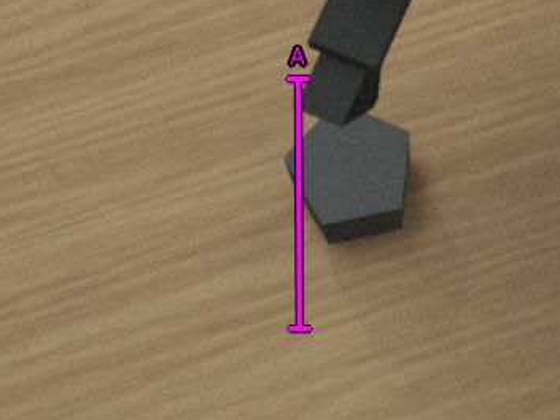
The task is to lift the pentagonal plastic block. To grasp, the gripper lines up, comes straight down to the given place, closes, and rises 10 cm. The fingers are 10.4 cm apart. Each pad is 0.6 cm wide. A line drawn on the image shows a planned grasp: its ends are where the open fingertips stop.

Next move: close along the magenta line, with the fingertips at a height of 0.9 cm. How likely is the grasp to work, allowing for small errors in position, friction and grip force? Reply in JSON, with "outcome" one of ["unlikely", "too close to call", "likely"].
{"outcome": "unlikely"}
